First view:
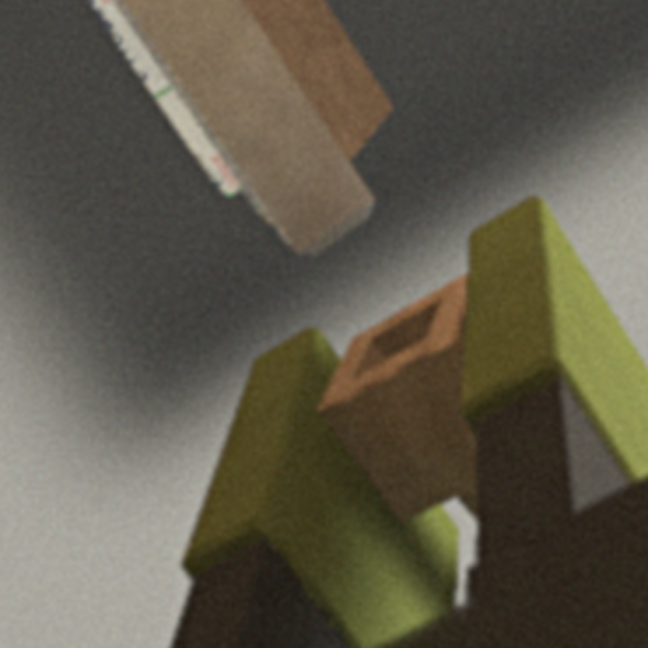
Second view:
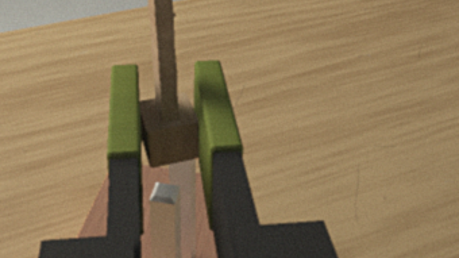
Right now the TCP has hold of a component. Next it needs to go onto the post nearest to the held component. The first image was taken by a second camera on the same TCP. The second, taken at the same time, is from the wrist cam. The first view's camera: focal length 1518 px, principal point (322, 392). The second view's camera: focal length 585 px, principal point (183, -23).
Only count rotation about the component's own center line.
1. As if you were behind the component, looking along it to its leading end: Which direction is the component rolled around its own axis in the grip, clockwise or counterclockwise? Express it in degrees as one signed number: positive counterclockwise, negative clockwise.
9
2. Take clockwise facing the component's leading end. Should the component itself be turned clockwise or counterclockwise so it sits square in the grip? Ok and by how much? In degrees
counterclockwise, 9 deg
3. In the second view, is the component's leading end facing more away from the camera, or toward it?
away
